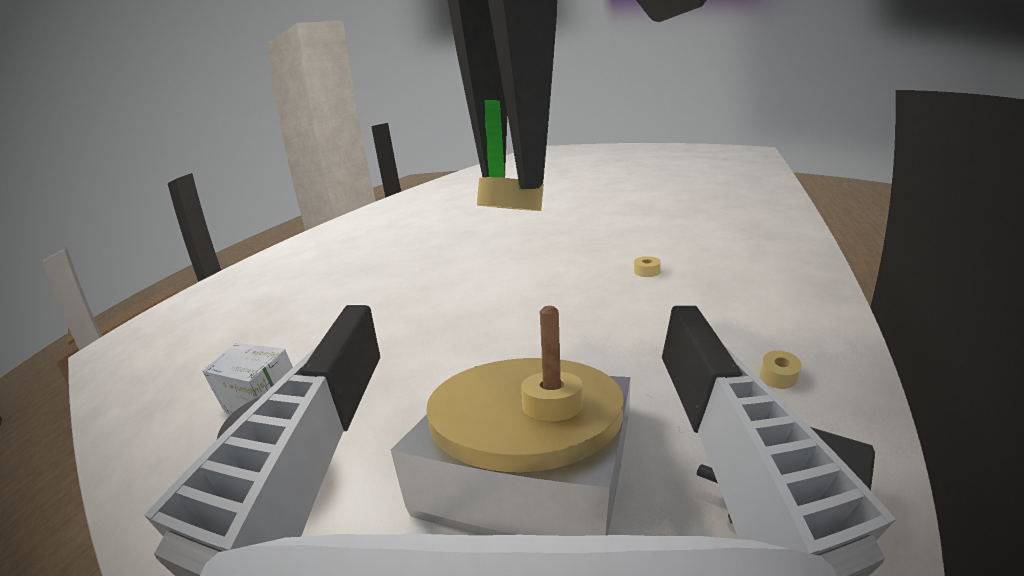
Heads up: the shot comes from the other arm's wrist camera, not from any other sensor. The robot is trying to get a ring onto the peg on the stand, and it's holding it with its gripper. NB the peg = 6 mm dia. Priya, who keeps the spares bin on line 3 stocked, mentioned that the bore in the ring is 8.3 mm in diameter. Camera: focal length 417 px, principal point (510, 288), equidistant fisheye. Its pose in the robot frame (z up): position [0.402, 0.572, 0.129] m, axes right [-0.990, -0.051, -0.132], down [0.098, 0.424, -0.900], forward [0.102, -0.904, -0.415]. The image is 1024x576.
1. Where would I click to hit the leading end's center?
(508, 208)
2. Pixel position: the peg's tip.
(548, 307)
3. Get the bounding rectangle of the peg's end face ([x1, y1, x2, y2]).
[543, 305, 554, 308]
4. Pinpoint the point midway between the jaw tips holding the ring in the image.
(511, 190)
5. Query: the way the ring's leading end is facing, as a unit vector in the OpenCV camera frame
[-0.09, 0.98, 0.17]
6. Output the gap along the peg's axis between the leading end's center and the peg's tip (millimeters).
31.3 mm
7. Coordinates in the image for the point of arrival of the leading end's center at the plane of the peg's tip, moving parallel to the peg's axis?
(515, 303)
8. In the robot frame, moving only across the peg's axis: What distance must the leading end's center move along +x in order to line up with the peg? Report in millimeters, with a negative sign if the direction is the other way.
-11.0
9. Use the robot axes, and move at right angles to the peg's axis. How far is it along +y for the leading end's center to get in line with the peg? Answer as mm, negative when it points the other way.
6.1
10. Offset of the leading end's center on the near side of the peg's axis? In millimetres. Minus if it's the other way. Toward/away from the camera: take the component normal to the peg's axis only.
-6.5
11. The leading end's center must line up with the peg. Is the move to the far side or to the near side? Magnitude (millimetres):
Near side, 6.5 mm
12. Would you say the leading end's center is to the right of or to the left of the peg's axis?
Left
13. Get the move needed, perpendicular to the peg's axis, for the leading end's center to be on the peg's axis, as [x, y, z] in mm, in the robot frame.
[-11.0, 6.1, 0.6]
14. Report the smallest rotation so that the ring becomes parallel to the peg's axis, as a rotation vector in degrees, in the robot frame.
[-5, 9, 1]
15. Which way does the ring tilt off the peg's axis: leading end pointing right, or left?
Left
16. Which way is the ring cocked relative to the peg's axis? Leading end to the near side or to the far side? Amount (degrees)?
Near side, 4°
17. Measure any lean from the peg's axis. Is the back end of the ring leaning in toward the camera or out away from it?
away
